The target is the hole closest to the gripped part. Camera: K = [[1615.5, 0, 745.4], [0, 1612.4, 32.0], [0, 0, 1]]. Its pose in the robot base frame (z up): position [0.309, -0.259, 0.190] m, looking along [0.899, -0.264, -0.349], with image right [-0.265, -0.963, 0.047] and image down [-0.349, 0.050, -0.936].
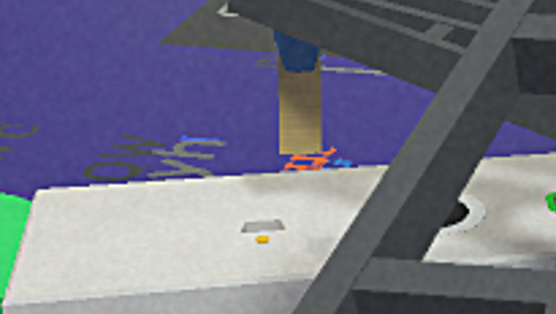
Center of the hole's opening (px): [262, 226]
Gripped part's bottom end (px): [300, 150]
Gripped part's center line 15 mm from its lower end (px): [299, 55]
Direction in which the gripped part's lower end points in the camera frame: [-0.08, 0.94, 0.34]
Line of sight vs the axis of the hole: 63°
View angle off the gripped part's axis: 66°
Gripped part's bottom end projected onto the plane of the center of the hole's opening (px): [304, 219]
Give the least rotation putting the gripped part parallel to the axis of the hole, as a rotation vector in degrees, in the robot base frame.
[-2, 0, 0]
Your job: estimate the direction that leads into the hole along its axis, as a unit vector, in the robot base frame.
[0.00, 0.00, -1.00]
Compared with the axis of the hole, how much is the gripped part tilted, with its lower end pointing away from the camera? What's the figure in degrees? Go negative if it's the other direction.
0
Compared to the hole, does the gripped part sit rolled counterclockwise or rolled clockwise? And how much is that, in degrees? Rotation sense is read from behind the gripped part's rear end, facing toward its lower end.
Unclear from this view: probably between 6° clockwise and 25° counterclockwise. A closer look or another angle would help.
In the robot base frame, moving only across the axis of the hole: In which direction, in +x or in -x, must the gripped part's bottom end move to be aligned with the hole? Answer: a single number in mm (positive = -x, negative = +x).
1.1
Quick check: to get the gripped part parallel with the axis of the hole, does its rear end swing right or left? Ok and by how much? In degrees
Left, 2°
